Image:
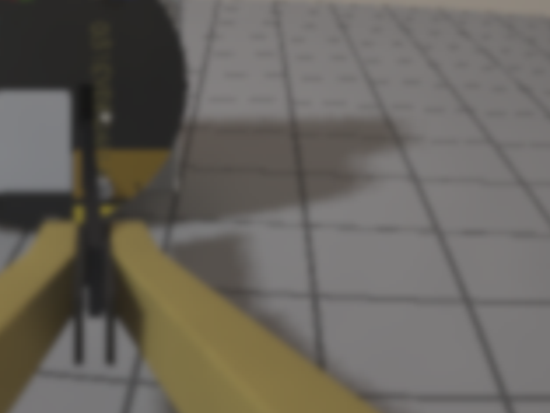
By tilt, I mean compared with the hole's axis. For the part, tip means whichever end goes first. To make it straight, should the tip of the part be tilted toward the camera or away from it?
The tip should be tilted 6° away from the camera.

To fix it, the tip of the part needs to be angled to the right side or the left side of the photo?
It needs to be angled to the right side.

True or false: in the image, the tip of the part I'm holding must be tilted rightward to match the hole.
True

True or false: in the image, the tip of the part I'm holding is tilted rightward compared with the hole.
False

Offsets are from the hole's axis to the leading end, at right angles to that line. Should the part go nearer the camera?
Yes

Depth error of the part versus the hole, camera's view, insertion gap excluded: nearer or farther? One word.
farther
